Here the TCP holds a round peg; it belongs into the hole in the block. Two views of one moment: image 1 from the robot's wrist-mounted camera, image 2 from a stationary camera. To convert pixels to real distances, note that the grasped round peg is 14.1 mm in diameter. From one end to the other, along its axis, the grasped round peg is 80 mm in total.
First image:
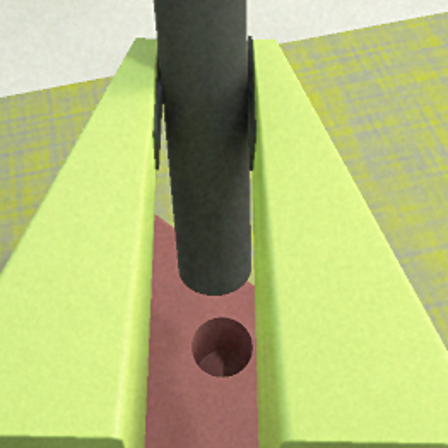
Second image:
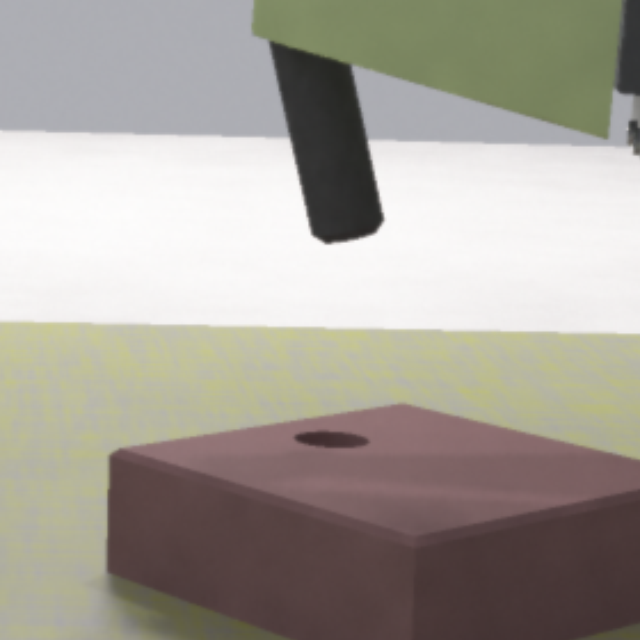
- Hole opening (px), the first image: (222, 346)
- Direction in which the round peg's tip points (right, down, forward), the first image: [0.06, 0.84, 0.54]
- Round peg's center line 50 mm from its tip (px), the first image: (203, 54)
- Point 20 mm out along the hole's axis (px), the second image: (334, 335)
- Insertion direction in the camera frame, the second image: [-0.02, 1.00, 0.09]
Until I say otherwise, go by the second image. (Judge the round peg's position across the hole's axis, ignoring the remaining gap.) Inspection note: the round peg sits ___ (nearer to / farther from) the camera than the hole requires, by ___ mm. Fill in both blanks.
Nearer to, 1 mm
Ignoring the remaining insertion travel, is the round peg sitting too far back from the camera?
No.
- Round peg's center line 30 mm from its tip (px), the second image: (316, 82)
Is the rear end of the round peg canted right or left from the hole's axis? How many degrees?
Left, 13.9°
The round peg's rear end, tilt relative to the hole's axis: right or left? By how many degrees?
Left, 13.9°
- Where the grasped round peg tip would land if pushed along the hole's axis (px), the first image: (219, 356)
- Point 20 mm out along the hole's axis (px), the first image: (220, 307)
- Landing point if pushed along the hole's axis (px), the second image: (343, 441)
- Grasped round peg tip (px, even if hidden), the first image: (215, 274)
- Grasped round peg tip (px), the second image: (350, 237)
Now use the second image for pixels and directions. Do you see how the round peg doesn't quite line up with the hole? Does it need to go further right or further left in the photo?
It needs to go further left.
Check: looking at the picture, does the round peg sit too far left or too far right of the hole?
Too far right
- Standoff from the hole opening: 39 mm
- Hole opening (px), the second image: (331, 439)
